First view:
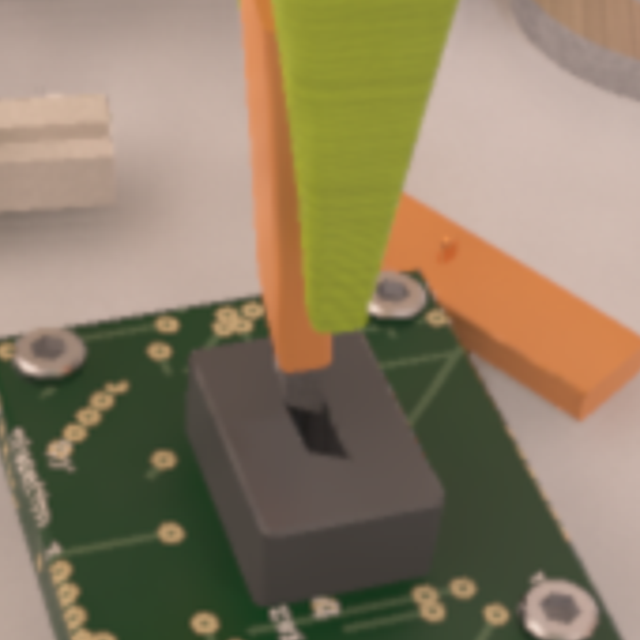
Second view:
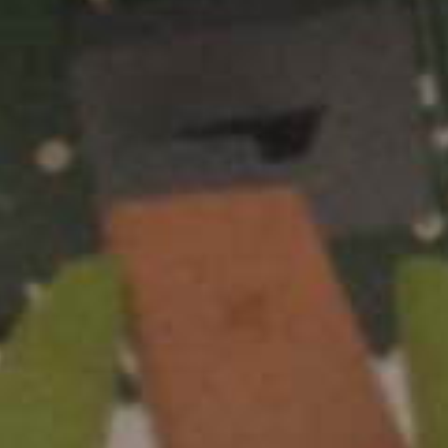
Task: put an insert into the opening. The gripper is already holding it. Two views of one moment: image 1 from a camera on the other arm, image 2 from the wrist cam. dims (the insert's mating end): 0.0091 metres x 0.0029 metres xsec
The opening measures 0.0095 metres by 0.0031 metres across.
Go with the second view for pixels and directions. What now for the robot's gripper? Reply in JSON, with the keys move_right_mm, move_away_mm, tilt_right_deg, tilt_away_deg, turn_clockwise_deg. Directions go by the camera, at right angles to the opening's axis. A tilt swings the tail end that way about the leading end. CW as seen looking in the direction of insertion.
{"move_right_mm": 5.0, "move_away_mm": 0.1, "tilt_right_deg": -5, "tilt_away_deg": -8, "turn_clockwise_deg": -8}
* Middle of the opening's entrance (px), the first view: (313, 421)
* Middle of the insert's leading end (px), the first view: (295, 376)
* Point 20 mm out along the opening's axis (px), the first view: (334, 237)
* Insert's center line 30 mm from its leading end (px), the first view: (285, 118)
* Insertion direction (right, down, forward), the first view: [0.02, 0.68, 0.73]
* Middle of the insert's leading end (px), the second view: (182, 159)
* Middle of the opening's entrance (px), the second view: (257, 142)
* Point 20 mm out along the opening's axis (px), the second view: (292, 285)
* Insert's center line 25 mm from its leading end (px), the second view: (261, 397)
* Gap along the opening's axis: 0.6 mm
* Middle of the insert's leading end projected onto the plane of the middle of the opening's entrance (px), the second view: (182, 155)
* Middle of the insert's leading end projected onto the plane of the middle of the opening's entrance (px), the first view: (295, 381)
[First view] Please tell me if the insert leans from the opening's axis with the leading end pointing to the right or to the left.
Right
